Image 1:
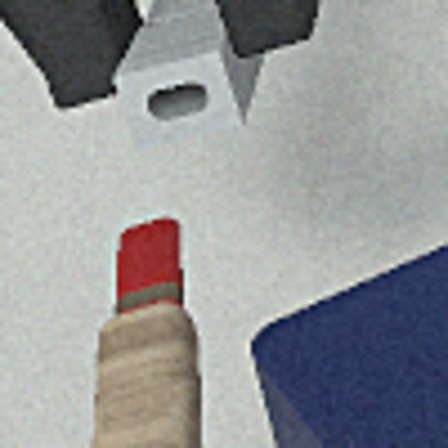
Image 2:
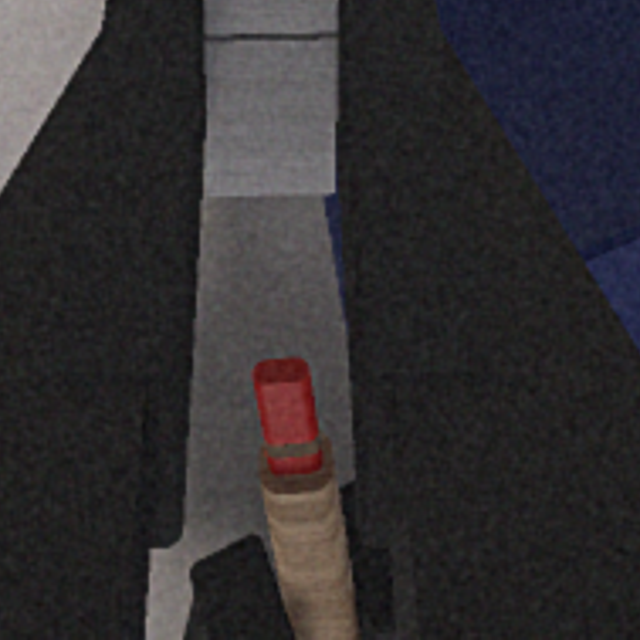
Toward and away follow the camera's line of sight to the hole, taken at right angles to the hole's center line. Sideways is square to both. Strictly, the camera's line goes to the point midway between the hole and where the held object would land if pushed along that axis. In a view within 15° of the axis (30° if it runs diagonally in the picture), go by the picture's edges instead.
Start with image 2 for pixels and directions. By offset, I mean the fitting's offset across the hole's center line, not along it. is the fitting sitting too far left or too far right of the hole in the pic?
too far right

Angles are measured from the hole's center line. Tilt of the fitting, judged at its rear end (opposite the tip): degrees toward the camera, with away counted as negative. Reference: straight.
-10°

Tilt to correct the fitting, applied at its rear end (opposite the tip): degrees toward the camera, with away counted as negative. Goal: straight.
10°

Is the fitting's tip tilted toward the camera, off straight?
Yes.

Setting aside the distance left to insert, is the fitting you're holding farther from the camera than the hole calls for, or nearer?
Farther

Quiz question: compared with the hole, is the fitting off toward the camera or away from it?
Away from it

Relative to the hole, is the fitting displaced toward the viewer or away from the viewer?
Away from the viewer

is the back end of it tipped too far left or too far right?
right
